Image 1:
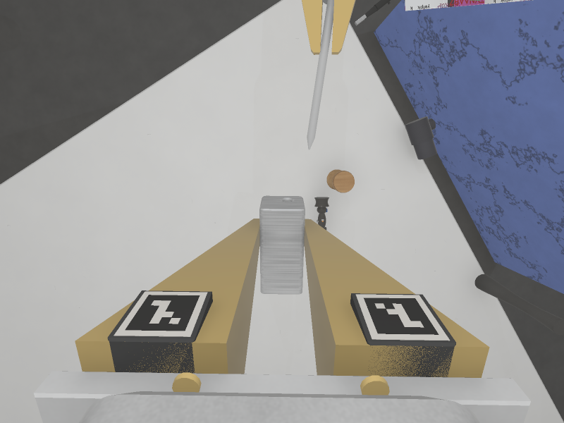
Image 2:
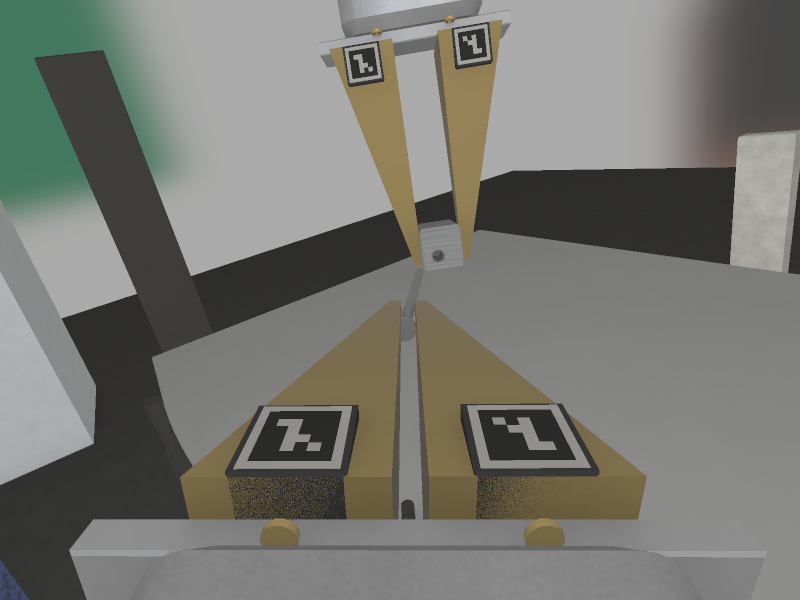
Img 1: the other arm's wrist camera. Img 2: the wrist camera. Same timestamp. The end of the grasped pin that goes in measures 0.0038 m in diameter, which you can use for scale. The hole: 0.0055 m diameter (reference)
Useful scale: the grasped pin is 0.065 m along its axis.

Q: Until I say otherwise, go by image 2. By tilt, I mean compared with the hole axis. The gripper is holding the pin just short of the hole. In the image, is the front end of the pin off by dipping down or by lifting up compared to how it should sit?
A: up
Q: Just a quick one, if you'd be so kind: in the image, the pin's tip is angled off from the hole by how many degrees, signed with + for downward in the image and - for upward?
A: -9°
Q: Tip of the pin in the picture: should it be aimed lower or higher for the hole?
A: lower
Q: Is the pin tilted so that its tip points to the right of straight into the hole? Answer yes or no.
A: yes
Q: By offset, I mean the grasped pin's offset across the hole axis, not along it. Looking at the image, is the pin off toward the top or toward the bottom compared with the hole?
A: It's off toward the bottom of the image.
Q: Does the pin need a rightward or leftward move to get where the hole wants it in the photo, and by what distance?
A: Rightward, 10 mm
